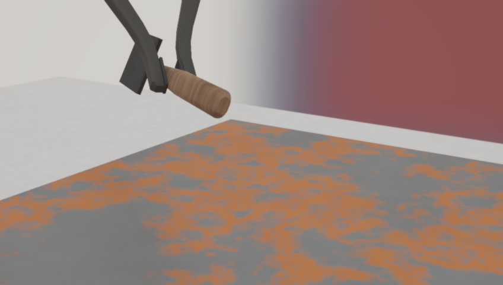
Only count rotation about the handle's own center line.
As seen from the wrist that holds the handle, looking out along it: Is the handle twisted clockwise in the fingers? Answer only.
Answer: No
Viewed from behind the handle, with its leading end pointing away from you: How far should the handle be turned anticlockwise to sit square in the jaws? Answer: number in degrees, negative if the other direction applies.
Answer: -20
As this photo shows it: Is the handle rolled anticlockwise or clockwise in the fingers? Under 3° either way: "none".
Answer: Clockwise
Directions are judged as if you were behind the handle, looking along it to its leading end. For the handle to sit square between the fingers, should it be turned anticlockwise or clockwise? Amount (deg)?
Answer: Clockwise, 20°
